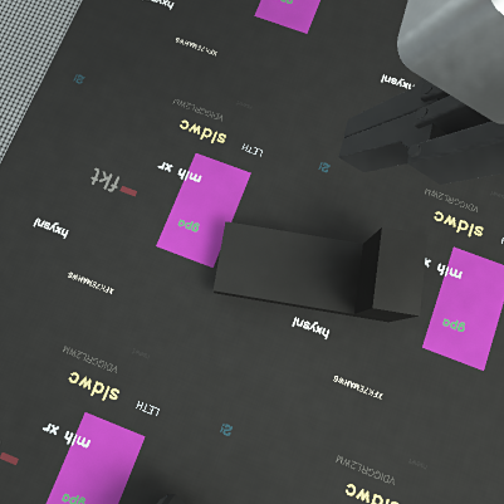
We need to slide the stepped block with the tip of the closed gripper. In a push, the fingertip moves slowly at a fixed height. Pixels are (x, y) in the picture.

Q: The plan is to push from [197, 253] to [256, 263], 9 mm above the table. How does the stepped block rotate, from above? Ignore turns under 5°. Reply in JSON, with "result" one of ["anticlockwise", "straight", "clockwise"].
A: {"result": "straight"}
